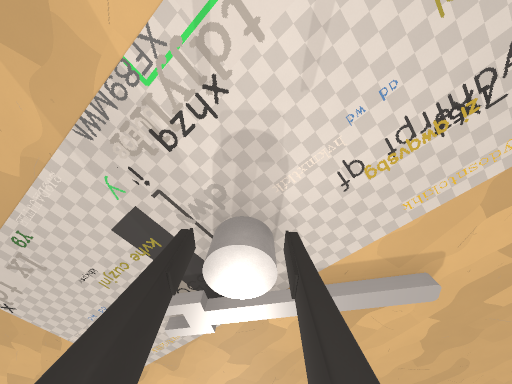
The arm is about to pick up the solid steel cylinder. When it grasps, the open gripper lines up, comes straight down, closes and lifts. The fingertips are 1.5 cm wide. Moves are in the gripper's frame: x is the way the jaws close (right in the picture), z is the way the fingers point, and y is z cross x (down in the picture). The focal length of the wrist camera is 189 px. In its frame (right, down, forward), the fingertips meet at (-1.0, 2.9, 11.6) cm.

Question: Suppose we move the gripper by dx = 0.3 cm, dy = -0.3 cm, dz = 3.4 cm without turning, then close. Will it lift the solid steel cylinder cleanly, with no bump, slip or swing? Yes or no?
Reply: No

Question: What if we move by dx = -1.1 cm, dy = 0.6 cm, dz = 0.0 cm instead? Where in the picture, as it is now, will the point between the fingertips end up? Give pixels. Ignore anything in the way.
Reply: (222, 246)

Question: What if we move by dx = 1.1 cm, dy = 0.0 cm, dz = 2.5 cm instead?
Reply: (257, 217)

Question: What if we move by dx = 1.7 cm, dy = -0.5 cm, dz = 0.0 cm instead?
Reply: (268, 233)

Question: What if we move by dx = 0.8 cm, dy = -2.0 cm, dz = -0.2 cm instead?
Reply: (253, 212)

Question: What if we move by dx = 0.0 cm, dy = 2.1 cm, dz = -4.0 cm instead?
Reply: (232, 330)

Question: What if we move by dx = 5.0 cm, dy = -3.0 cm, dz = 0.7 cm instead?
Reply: (326, 191)

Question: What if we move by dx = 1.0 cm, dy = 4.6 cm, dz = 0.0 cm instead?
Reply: (254, 291)
